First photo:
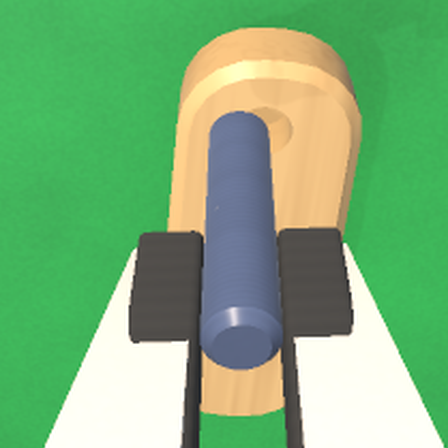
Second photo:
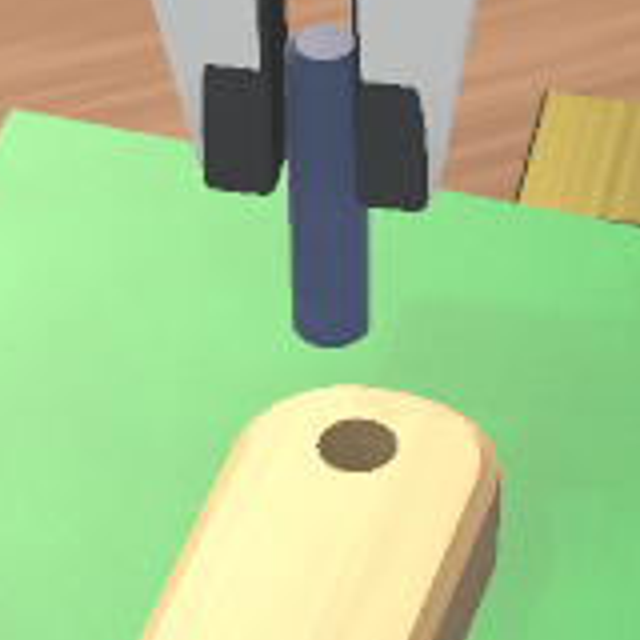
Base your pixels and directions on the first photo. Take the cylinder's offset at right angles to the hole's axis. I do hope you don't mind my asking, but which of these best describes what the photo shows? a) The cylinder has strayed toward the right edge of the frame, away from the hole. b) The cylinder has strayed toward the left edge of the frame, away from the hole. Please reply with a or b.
b
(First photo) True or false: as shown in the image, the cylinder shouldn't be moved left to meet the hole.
True
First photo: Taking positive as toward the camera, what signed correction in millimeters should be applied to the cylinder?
-5.2 mm
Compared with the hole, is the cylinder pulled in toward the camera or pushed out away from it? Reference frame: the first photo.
Pulled in
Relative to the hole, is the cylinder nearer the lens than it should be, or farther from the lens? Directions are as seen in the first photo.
Nearer
